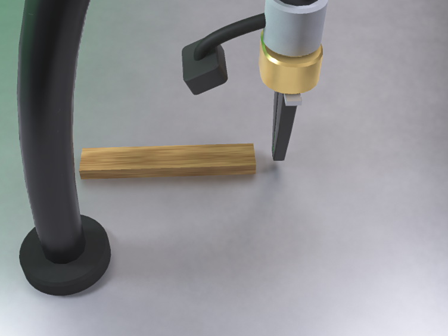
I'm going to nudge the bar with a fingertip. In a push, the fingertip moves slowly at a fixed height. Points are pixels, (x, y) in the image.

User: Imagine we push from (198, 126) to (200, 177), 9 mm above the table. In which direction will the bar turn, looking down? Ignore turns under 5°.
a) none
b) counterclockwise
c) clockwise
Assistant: c
